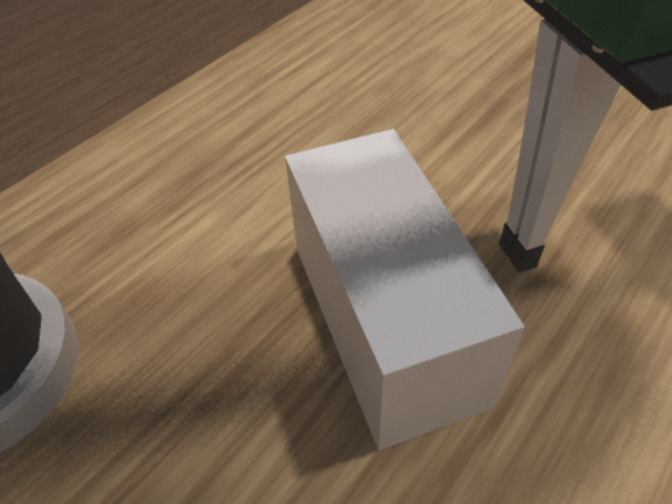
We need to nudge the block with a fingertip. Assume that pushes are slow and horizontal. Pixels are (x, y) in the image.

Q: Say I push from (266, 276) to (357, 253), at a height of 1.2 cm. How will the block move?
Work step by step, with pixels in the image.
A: In the image, it goes mostly right.
The center of mass is at (386, 279). Projected to the push's height, it's at (385, 305).
The push's line passes above the center of mass.
Pushing right, above the center of mass, turns it clockwise.
Answer: It slides, and turns clockwise by about 25° (seen from above).
